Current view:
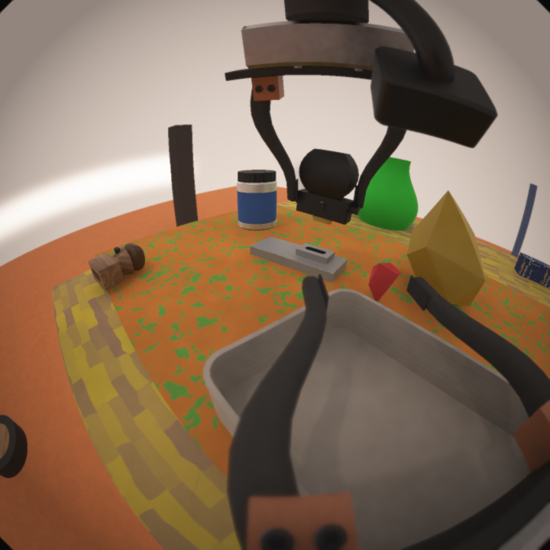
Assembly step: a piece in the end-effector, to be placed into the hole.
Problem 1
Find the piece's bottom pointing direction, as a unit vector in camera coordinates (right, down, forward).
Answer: [-0.07, 0.84, 0.54]
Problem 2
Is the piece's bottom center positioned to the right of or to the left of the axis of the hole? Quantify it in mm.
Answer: right, 3.1 mm
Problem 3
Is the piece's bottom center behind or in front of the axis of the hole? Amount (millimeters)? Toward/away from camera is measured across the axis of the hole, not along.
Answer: Unclear from this view: probably between 12.0 mm in front and 2.0 mm in front. A closer look or another angle would help.
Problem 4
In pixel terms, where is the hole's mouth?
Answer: (315, 250)
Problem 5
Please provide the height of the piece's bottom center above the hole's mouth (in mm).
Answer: 28.1 mm
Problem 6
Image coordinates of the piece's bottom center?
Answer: (321, 221)
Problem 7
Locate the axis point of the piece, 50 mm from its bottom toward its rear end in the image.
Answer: (330, 162)
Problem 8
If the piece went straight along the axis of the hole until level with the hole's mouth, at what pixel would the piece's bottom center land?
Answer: (318, 252)
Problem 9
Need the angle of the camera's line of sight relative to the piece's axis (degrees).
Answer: 71°
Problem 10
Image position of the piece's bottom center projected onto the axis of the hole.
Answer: (318, 220)
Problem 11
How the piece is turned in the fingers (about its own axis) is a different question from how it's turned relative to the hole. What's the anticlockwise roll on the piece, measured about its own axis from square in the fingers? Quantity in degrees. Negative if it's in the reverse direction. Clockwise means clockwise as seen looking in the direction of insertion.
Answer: -20
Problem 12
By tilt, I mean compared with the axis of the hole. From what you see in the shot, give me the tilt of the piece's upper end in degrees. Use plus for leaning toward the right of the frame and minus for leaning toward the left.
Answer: 4°
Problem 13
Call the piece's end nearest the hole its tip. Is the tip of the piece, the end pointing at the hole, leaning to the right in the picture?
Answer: No
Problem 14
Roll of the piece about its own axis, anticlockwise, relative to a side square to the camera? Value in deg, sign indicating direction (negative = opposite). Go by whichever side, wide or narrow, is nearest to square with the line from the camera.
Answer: -21
